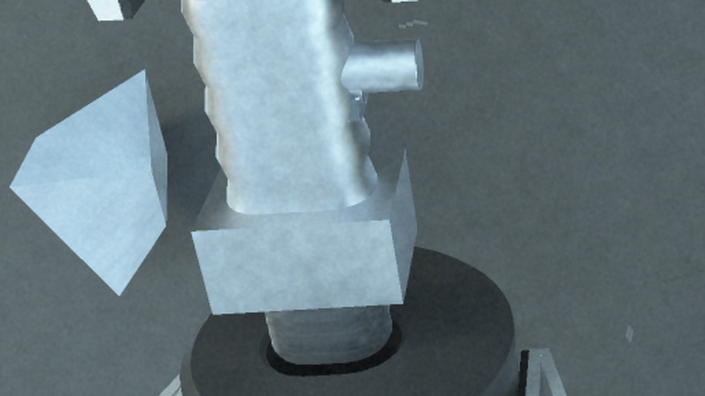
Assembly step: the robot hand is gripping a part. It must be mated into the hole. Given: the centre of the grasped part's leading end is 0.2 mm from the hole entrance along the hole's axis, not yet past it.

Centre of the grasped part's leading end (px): [333, 338]
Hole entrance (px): [333, 338]
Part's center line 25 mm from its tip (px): [304, 198]
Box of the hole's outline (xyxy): [265, 307, 401, 372]
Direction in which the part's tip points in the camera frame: [0.07, 0.87, 0.49]
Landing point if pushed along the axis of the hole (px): [333, 338]
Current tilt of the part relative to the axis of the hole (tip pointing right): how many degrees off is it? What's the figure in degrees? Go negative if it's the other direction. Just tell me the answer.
0
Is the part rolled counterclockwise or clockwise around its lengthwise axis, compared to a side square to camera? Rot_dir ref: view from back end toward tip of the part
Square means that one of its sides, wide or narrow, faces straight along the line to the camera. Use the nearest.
Clockwise
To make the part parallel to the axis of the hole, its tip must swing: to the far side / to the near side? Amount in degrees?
0°
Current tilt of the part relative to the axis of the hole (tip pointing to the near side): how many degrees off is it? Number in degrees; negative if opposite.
0
